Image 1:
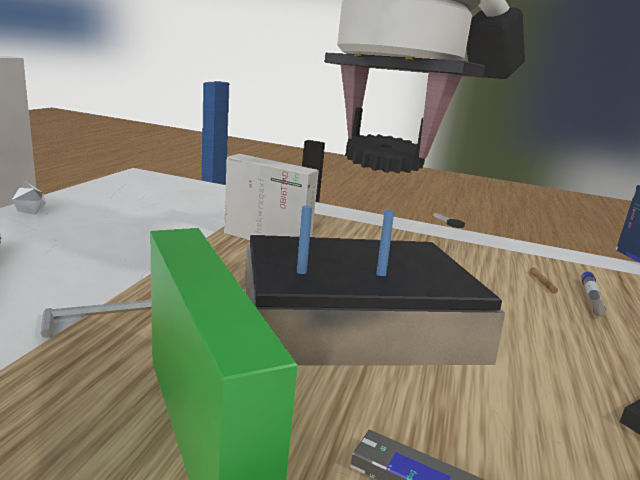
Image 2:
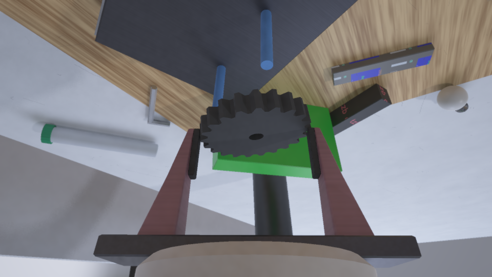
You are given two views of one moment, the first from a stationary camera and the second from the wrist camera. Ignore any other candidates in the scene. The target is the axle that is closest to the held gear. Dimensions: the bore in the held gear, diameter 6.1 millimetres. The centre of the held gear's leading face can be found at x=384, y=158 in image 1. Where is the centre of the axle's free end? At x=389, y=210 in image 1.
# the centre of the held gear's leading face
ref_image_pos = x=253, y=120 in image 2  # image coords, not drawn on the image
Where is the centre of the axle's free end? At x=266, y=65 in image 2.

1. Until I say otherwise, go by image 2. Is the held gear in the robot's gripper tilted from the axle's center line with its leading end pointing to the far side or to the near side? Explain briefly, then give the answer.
Leading end at x=253, y=120
10 mm back along its center line: x=257, y=142
If it were straight, that would be at x=253, y=140
The difference has a component of 1.8 px to the far side
At about 1.3 px/mm, that's 1.8 / 1.3 = 1.4 mm
Its rear end leans asin(1.4 / 10) = 8° that way, so its leading end points to the near side
So: Near side
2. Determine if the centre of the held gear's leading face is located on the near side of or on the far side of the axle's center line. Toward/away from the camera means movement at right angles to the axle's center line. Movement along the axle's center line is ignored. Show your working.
Image 2: leading end at x=253, y=120, axle at x=266, y=65
Image 1: leading end at x=384, y=158, axle at x=389, y=210
Let g be the gap along the axis, d the offset away from image 2's camera, and s the offset to the right in image 2
s ≈ -5.8 mm
In image 2 it looks 22.2 mm out along the axis: 0.68 g + 0.74 d + 0.02 s = 22.2
In image 1 it looks 28.9 mm out along the axis: 0.98 g - 0.18 d - 0.12 s = 28.9
Solving: g = 29.4 mm, d = 3.2 mm
So: Far side
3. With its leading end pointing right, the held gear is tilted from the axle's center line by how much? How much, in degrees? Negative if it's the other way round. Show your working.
Leading end at x=253, y=120
10 mm back along its center line: x=257, y=142
If it were straight, that would be at x=253, y=140
The difference has a component of 3.6 px right
At about 2.49 px/mm, that's 3.6 / 2.49 = 1.4 mm
Its rear end leans asin(1.4 / 10) = 8° that way, so its leading end points left
So: -8
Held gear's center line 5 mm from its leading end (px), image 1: x=385, y=150
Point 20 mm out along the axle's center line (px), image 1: x=393, y=176
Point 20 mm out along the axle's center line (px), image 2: x=267, y=98
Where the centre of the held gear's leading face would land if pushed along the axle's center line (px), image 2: x=254, y=70
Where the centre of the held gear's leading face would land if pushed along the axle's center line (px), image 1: x=378, y=209
